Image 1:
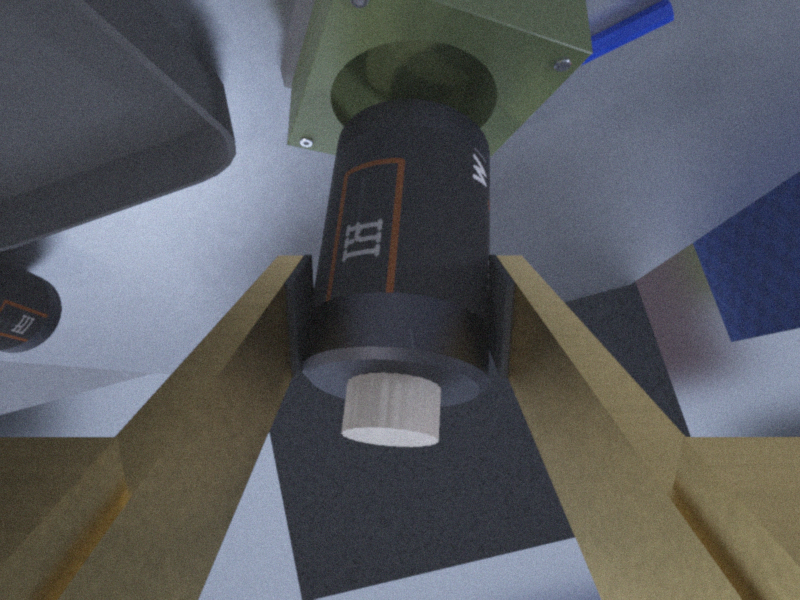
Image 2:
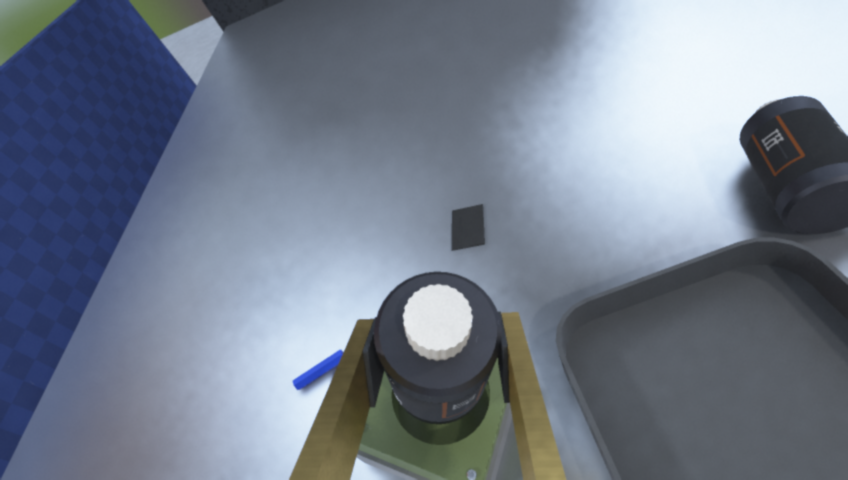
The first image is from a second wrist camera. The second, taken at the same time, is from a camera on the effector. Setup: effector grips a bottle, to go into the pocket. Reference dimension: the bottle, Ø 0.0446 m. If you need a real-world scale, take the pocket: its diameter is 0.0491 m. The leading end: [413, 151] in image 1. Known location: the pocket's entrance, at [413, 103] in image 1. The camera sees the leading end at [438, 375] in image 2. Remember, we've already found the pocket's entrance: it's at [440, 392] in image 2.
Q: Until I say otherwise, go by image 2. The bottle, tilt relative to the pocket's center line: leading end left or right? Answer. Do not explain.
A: left
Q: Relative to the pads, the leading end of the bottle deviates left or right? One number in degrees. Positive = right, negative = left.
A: -4
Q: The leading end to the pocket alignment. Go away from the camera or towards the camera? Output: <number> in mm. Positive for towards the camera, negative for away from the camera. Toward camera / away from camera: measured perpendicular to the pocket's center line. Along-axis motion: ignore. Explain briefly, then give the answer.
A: Image 2: leading end at [438, 375], pocket at [440, 392]
Image 1: leading end at [413, 151], pocket at [413, 103]
Let g be the gap along the axis, d the offset away from image 2's camera, and s the offset to the right in image 2
s ≈ 0.7 mm
In image 2 it looks 7.8 mm out along the axis: 0.31 g + 0.95 d = 7.8
In image 1 it looks 13.2 mm out along the axis: 0.79 g + 0.61 d + 0.11 s = 13.2
Solving: g = 13.7 mm, d = 3.7 mm
Answer: 3.7
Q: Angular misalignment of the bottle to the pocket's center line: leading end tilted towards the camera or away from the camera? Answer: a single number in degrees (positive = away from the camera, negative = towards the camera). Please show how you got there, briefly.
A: If it were straight, the bottle would be seen about 20° from end-on
It's seen about 13° from end-on
Its rear end leans 20 - 13 = 7° towards the camera, so its leading end points away from the camera
Answer: 7
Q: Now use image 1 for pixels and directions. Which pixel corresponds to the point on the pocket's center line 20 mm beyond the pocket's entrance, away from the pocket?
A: [413, 162]
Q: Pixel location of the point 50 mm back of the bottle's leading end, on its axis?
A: [400, 305]
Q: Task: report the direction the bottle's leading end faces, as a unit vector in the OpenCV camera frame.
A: [0.08, -0.90, 0.42]
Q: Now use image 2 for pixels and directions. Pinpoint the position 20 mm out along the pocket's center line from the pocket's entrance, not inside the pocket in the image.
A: [437, 378]
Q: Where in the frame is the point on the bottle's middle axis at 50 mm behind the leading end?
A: [437, 345]
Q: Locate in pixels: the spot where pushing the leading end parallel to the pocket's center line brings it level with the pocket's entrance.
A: [440, 384]
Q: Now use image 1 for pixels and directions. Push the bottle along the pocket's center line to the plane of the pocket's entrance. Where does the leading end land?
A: [413, 111]
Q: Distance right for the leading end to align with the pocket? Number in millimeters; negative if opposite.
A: 0.1
